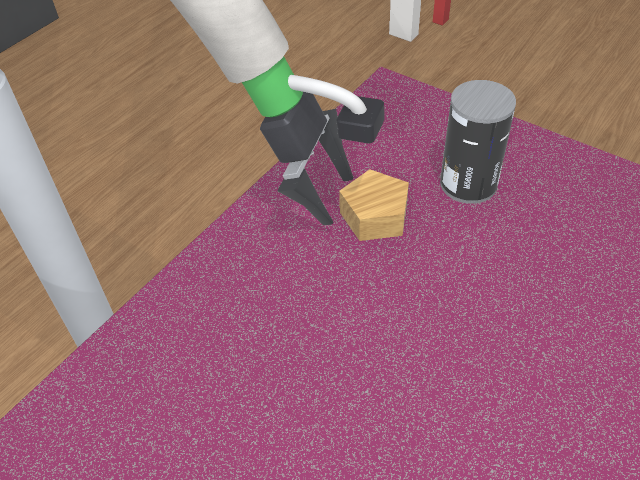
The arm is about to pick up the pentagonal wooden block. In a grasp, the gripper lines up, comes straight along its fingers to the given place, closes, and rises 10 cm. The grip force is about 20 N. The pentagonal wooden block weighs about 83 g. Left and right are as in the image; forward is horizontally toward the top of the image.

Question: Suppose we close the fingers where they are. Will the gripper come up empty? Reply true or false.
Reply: true
